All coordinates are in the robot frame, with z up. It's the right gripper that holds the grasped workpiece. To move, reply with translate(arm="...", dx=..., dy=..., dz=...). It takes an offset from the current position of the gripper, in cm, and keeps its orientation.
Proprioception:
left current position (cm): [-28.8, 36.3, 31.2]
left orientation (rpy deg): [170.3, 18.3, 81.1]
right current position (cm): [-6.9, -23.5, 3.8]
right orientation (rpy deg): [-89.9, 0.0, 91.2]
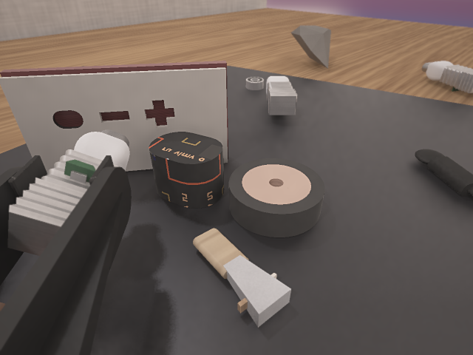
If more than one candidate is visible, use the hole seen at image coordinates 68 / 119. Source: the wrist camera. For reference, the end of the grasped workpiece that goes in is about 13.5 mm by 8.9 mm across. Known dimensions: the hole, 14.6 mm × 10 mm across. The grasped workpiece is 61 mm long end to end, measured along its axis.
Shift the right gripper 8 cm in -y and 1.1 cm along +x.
translate(arm="right", dx=1.1, dy=-8.0, dz=0.0)
